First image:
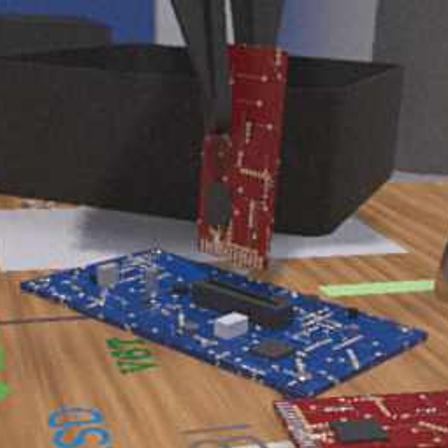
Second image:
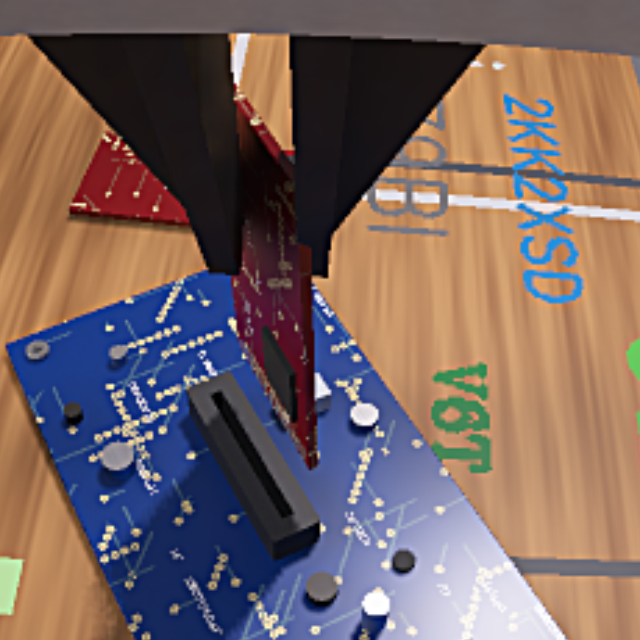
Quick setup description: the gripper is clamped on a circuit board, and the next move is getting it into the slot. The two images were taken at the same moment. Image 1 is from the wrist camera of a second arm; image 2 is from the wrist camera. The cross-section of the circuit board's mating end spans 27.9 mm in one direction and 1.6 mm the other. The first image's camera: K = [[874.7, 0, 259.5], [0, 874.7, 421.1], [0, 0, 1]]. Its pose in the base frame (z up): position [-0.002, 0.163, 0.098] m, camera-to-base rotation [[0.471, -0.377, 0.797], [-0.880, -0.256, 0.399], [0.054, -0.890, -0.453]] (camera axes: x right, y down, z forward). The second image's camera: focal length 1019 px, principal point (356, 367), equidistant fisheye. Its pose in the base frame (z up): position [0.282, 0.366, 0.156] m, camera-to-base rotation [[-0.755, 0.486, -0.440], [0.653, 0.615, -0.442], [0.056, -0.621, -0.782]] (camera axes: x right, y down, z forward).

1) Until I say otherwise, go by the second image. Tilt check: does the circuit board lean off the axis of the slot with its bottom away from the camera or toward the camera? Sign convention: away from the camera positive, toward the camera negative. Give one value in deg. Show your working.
If it were straight, the circuit board would be seen about 36° from end-on
It's seen about 35° from end-on
Its back end leans 36 - 35 = 1° toward the camera, so its bottom points away from the camera
=> 1
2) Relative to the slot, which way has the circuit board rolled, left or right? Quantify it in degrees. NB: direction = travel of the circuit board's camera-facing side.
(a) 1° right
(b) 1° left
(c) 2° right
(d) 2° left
d
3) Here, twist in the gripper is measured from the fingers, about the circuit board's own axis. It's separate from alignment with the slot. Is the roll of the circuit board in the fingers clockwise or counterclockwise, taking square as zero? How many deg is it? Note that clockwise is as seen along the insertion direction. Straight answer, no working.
counterclockwise, 27°
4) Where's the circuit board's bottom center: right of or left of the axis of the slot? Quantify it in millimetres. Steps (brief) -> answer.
Bottom at (276, 404), slot at (250, 451)
Gap along the axis ≈ 11.1 mm
Pushed straight in, it lands at (277, 442)
Its miss has a component of 27.4 px right
Scale that way ≈ 5.8 px/mm
Offset = 27.4 / 5.8 = 4.7 mm
=> right, 4.7 mm
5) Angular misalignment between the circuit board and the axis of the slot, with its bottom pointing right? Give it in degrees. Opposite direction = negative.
3
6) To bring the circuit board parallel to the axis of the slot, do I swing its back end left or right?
right
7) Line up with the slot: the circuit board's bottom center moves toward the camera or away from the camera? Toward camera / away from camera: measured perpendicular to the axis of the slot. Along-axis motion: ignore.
toward
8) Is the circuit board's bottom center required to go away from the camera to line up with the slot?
no
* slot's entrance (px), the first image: (241, 292)
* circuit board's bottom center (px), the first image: (231, 260)
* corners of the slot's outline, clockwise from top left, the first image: (205, 282), (210, 280), (280, 303), (275, 305)
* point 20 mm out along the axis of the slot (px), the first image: (244, 228)
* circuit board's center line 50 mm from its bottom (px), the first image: (244, 82)
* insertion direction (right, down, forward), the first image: [-0.05, 0.89, 0.45]
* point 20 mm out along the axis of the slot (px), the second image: (246, 380)
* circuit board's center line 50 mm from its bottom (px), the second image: (258, 176)
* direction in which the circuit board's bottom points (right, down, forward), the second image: [-0.01, 0.60, 0.80]
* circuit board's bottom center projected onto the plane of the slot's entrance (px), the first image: (230, 295)
